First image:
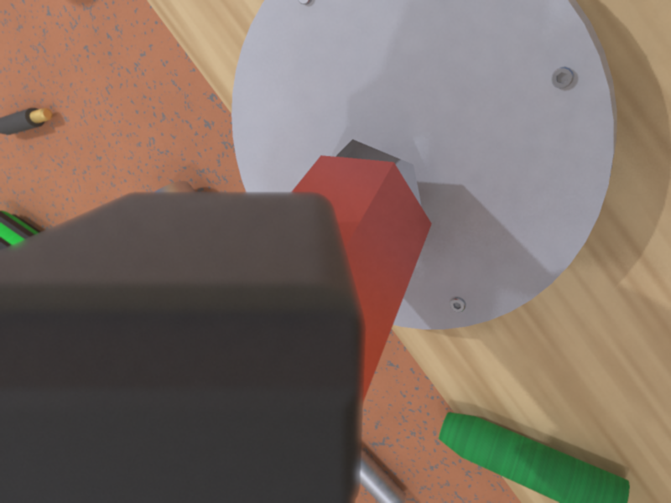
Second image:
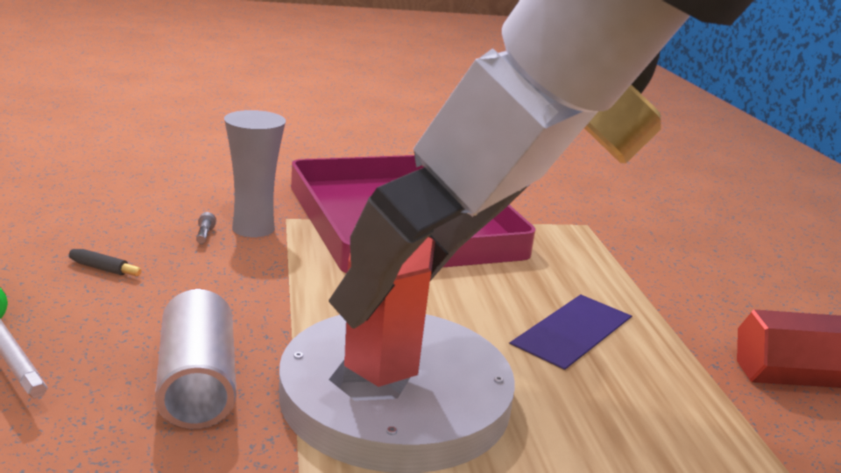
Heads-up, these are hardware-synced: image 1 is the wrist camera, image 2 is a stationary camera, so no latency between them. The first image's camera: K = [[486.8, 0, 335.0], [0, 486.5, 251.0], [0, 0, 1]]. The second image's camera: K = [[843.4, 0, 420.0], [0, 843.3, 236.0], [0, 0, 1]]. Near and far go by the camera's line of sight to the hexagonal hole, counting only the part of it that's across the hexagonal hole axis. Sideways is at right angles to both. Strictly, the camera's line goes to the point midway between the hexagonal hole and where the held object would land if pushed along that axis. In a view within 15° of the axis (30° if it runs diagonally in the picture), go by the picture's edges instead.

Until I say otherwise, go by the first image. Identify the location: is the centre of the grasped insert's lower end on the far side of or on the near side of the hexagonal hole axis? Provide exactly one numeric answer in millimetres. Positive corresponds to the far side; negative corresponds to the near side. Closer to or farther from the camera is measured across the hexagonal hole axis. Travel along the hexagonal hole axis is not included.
-5.2
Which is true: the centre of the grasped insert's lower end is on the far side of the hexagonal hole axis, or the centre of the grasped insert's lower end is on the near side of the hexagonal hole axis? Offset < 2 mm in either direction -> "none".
near side
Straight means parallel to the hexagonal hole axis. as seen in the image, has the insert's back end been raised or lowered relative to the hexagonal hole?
it's been lowered.
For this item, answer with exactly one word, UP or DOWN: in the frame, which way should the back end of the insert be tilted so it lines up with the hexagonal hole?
UP
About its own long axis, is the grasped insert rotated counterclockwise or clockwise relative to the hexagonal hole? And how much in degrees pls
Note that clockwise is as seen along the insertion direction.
14° counterclockwise
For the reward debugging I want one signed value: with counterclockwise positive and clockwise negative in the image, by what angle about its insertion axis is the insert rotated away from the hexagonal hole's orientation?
14°
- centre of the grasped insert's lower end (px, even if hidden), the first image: x=362, y=211
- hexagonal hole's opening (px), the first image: x=367, y=203
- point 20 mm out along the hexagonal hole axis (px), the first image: x=334, y=227
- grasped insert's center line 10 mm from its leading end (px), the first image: x=349, y=232
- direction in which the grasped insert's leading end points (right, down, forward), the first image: [0.36, -0.61, 0.71]
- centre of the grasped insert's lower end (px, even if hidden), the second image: x=383, y=356
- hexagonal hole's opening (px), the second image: x=370, y=377
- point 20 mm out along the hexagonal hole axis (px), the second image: x=373, y=341
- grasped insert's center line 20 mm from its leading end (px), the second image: x=386, y=325
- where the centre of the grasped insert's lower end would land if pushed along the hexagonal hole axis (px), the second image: x=381, y=379
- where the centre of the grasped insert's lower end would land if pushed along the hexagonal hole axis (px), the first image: x=381, y=197
